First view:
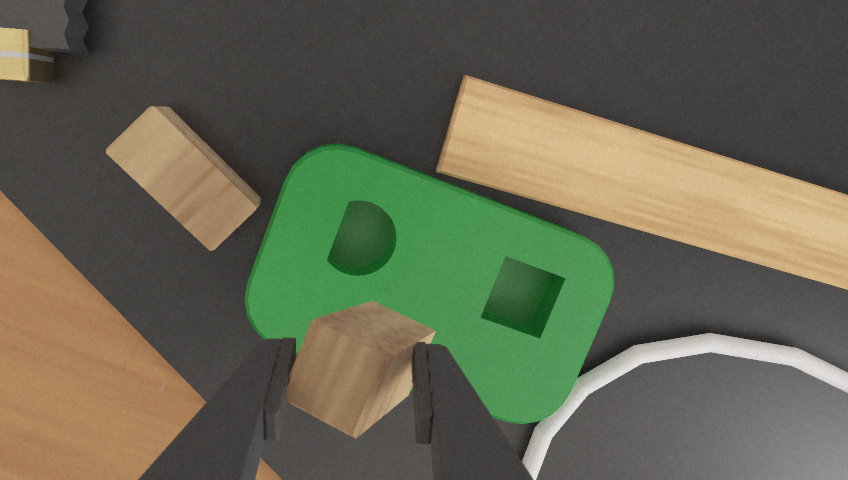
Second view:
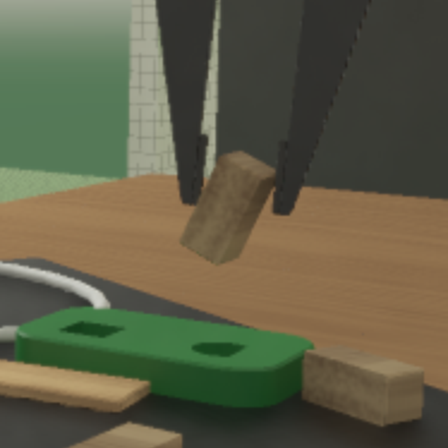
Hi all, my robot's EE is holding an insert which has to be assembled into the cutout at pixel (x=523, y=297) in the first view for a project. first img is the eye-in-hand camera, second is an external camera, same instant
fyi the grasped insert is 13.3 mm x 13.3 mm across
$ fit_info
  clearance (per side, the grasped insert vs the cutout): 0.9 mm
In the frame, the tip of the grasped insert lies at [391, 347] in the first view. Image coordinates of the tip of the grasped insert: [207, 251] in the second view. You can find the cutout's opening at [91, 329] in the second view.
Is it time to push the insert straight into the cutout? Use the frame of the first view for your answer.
No. Swing the insert's back end 22 deg right and 9 deg down in the image, pivoting on its tip. Shift the insert 32.0 mm right and 1.9 mm up in the image. Then push it straight in.
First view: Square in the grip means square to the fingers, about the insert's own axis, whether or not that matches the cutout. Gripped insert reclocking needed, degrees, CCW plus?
+21°
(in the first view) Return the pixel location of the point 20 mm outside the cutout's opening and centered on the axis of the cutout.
[550, 324]
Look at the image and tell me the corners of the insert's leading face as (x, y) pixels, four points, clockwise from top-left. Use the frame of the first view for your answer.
[375, 304], [432, 332], [407, 390], [351, 361]
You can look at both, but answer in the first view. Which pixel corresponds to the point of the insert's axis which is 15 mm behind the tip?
[364, 362]
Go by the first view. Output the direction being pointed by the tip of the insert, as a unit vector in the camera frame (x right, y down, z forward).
[0.26, -0.02, 0.97]
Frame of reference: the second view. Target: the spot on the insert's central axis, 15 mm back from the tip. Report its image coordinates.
[230, 206]
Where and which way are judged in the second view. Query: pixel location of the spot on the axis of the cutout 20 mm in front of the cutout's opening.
[93, 262]
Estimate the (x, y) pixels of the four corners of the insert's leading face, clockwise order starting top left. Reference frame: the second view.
[180, 243], [199, 238], [234, 259], [216, 265]
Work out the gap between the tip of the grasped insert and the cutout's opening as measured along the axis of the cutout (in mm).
24.2 mm
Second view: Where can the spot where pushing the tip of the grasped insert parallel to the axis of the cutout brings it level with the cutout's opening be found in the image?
[205, 334]
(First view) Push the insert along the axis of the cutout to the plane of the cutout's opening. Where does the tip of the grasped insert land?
[382, 311]
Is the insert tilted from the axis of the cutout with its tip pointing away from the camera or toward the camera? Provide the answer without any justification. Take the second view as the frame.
Away
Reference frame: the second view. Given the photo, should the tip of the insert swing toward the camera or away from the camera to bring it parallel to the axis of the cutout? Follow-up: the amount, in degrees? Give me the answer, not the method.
Toward, 11 deg
